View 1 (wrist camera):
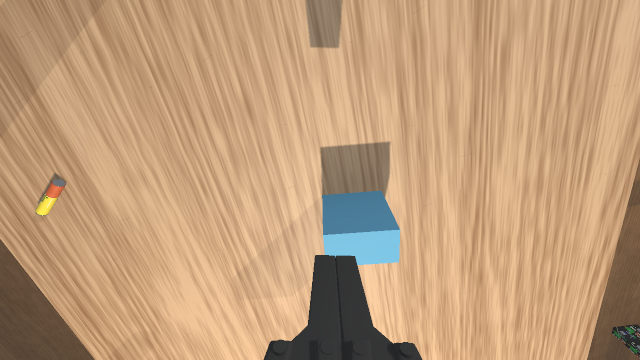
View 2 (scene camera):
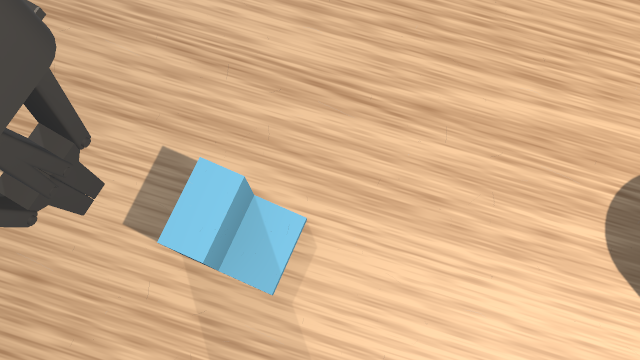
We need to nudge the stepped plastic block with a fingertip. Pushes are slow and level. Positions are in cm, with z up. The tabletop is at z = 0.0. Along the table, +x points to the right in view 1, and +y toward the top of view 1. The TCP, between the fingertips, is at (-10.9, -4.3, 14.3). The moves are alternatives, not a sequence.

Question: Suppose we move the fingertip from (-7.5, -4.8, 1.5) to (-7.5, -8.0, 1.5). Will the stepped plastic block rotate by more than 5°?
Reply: Yes

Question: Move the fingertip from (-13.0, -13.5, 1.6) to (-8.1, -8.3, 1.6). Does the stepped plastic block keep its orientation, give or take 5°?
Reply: No.

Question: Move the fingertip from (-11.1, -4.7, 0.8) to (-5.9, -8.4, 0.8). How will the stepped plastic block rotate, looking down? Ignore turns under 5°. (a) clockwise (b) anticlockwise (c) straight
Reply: a

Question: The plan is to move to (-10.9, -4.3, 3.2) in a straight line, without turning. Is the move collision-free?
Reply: Yes

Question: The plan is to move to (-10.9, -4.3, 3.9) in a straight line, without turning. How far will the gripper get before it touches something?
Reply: All the way

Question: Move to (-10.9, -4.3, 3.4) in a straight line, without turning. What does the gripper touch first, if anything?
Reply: Nothing
